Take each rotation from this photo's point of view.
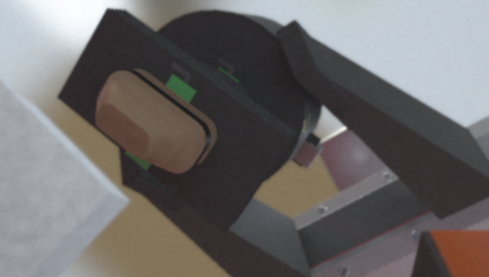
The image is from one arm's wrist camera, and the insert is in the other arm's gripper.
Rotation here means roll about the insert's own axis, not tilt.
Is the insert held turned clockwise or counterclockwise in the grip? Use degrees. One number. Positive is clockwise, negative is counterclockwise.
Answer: -24

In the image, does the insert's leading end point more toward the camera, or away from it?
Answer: Toward

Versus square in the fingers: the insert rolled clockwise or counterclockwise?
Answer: Counterclockwise
